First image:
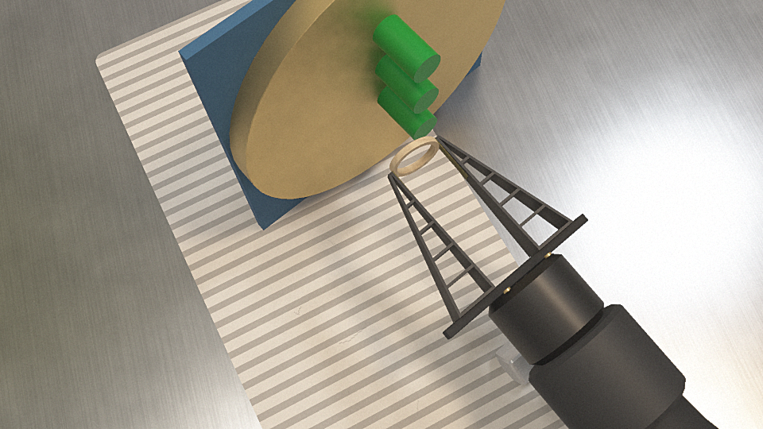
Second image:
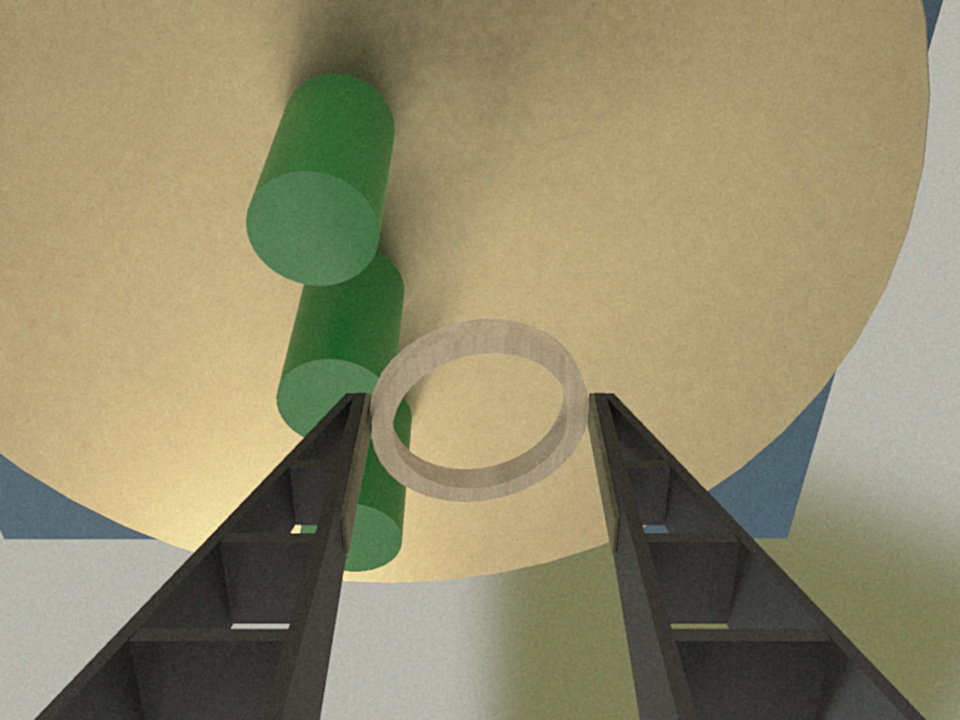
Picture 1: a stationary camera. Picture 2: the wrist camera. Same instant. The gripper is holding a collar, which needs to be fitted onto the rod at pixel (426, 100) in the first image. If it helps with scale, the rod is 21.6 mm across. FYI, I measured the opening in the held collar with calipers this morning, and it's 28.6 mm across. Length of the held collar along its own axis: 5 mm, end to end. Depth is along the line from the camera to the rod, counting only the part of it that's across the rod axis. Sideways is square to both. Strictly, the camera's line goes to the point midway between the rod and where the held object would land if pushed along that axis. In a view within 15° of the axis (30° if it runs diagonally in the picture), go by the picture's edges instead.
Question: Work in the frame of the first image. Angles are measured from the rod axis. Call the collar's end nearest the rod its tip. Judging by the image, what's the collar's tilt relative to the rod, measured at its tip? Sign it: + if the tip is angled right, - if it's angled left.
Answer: 8°

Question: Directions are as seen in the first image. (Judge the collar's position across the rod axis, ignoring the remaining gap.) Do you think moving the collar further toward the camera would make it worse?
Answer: No

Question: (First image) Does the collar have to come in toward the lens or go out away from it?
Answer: in

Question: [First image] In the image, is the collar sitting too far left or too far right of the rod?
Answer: Left
